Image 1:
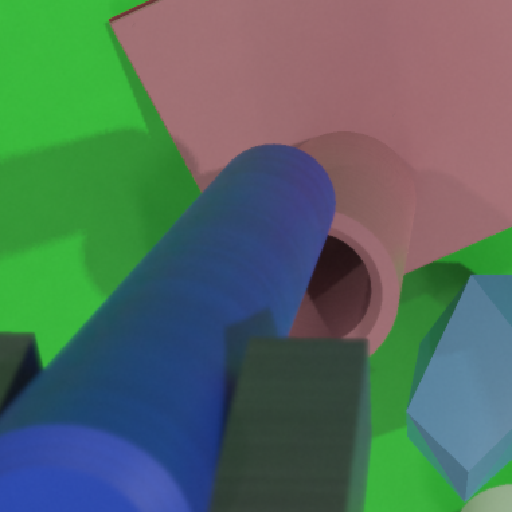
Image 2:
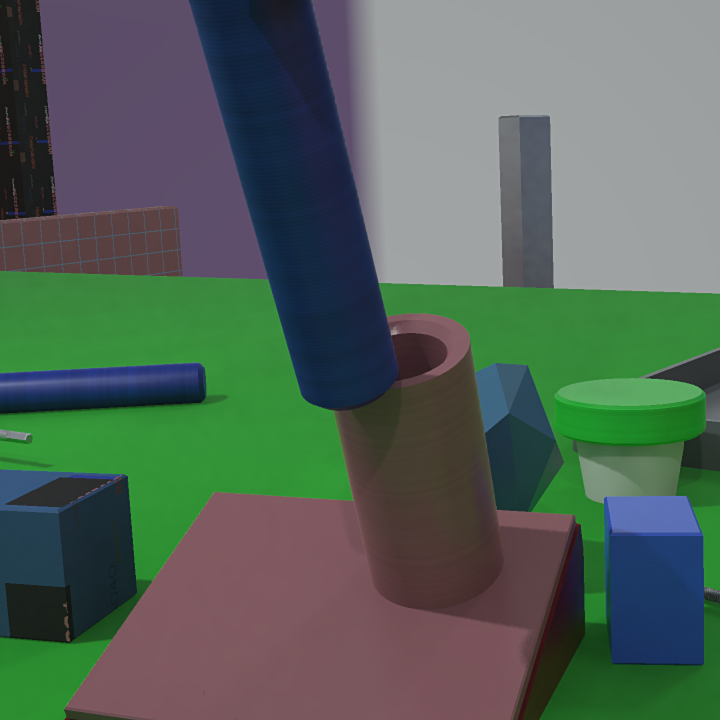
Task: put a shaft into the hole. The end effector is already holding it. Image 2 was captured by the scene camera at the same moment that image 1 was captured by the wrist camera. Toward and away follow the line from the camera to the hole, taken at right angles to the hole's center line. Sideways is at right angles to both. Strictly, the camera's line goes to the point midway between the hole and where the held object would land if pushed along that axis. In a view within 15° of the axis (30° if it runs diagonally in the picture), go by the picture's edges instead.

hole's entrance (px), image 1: [308, 293]
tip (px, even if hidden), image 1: [277, 199]
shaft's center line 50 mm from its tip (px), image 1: [206, 314]
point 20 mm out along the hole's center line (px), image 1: [288, 345]
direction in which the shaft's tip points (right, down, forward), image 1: [-0.06, -0.18, 0.98]
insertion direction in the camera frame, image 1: [-0.04, -0.22, 0.97]
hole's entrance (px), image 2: [395, 349]
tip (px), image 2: [351, 388]
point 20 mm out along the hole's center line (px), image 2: [377, 254]
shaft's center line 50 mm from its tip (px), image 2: [283, 126]
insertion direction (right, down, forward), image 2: [0.18, 0.86, 0.49]
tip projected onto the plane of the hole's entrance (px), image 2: [353, 395]
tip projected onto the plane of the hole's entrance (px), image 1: [278, 196]

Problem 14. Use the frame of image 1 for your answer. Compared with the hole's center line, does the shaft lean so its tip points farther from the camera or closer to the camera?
farther

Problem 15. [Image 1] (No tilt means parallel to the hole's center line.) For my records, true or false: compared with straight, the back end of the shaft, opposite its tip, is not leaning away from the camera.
True

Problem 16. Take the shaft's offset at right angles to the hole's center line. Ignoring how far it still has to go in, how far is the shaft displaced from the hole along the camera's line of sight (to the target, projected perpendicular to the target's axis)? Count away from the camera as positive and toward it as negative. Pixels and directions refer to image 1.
-12.4 mm

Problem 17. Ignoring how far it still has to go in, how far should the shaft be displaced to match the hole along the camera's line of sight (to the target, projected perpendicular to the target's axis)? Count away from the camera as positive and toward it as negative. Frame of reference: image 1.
+12.4 mm
